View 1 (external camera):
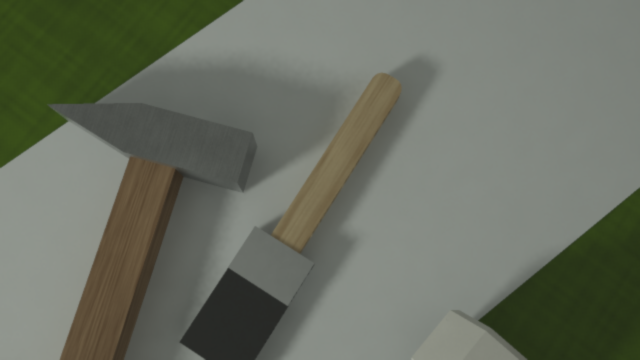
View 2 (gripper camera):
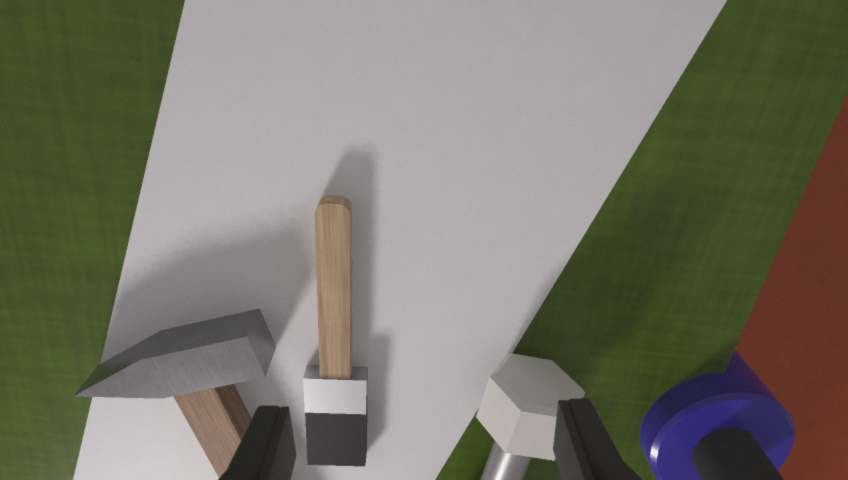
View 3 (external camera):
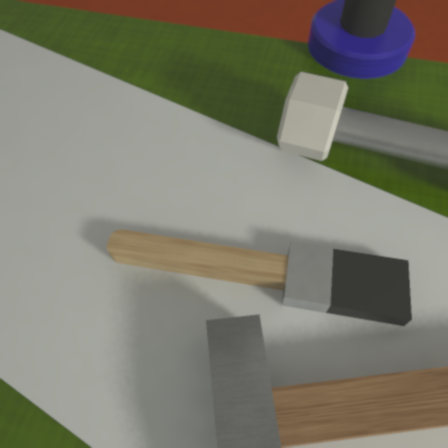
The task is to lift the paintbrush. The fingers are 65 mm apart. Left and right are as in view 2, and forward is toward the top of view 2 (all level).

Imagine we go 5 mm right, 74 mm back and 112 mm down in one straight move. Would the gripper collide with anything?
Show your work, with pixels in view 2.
Path of the gripper's tip: (424, 427) to (430, 375)
Height above the table: 174 mm to 62 mm
Nothing is in the way.
Answer: No.
